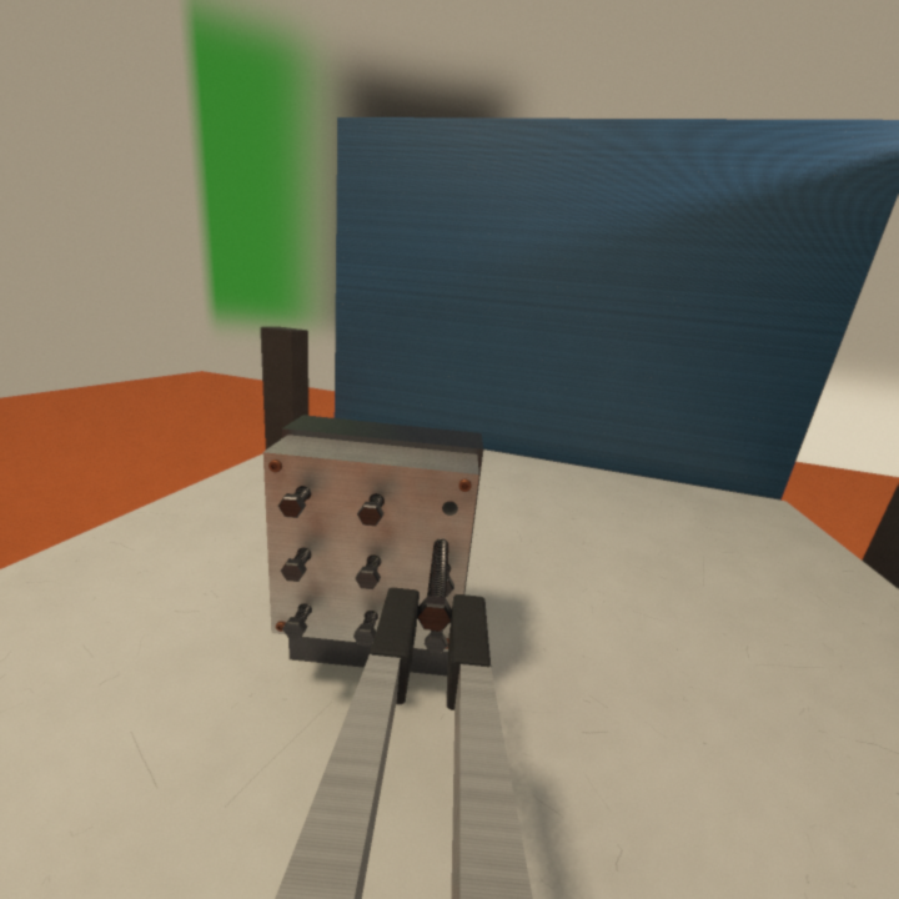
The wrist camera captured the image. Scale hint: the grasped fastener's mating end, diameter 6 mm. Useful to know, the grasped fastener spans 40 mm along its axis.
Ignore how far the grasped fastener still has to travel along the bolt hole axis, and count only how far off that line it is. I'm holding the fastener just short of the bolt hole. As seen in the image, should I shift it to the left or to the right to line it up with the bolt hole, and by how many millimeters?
To the right, 2.3 mm
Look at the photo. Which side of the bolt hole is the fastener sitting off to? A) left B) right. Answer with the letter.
A
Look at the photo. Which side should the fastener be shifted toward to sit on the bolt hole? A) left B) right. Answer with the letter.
B
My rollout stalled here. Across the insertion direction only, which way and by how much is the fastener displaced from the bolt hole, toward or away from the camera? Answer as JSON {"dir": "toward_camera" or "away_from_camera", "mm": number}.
{"dir": "away_from_camera", "mm": 1.2}
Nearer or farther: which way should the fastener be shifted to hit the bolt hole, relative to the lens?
Nearer
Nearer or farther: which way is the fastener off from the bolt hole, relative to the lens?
Farther
